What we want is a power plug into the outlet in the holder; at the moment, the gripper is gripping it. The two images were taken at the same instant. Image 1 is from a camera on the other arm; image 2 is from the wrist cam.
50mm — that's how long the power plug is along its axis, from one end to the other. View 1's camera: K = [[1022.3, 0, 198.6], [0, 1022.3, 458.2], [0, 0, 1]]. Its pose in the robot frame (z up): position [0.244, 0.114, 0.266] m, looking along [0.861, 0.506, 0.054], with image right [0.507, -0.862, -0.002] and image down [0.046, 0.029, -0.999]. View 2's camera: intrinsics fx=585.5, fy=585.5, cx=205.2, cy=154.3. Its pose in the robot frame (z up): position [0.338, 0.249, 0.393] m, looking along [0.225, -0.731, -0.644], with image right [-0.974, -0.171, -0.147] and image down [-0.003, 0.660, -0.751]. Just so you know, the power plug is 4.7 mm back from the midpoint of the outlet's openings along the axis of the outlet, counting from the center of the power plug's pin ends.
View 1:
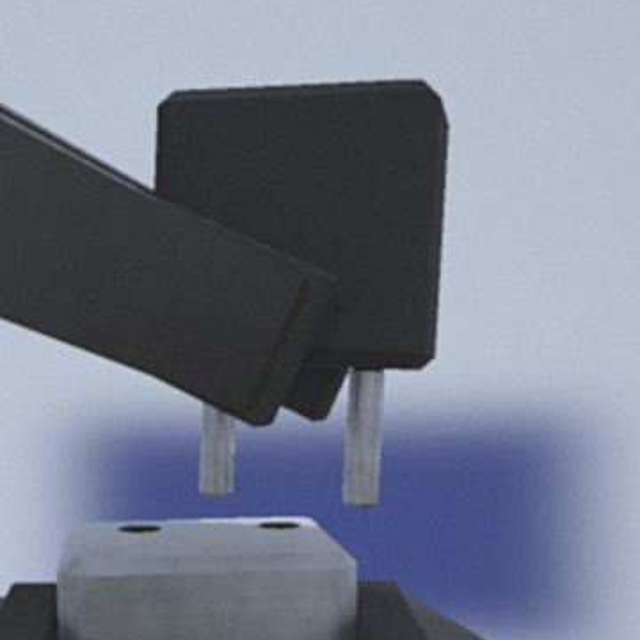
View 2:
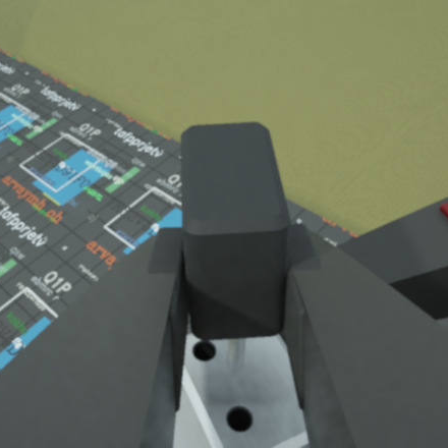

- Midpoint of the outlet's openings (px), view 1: (209, 527)
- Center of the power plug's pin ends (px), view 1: (286, 499)
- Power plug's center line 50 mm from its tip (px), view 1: (305, 103)
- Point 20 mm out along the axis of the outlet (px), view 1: (208, 379)
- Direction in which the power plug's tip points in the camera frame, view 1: [-0.04, 1.00, 0.08]
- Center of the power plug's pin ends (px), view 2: (233, 329)
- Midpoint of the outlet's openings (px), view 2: (221, 383)
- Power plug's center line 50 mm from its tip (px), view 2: (229, 165)
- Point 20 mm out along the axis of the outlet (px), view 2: (223, 331)
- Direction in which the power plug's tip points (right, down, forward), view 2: [0.04, 0.81, 0.58]
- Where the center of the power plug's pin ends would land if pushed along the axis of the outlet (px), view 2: (232, 340)
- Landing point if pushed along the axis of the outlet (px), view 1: (286, 535)
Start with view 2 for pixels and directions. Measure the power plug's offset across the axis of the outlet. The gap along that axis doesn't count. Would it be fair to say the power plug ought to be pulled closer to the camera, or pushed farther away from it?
pulled
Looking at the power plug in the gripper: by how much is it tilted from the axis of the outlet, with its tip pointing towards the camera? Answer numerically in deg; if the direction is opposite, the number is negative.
2
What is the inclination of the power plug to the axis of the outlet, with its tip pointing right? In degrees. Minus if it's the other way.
3
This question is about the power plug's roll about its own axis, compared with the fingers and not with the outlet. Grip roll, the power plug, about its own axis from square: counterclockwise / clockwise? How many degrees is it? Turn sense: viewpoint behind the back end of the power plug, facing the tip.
Counterclockwise, 3°
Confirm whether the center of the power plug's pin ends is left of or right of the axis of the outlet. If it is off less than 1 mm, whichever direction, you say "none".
Right
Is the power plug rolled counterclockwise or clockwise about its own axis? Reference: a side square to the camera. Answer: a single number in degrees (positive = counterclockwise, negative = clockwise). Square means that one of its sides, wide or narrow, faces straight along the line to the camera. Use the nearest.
4
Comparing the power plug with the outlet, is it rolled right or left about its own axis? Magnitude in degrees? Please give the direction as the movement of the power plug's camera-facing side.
Left, 22°
